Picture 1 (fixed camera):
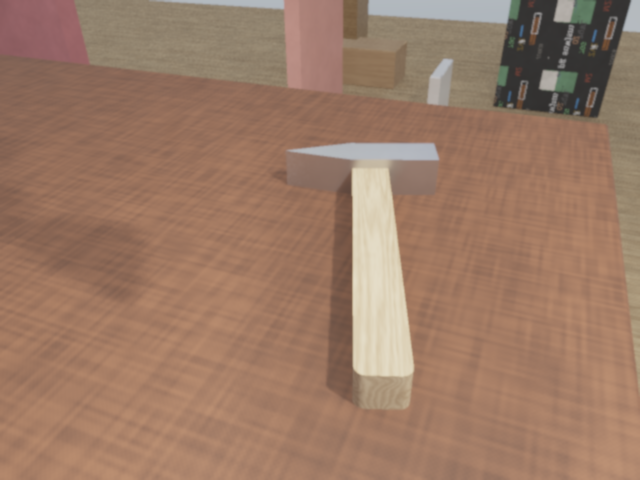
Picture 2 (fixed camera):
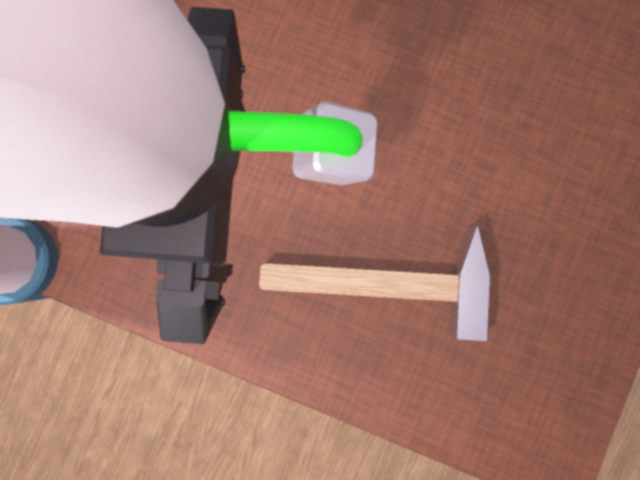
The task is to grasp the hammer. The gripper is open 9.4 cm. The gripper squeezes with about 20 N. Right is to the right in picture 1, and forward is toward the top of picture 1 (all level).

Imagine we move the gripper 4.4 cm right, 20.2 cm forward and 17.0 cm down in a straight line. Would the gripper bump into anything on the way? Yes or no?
Yes
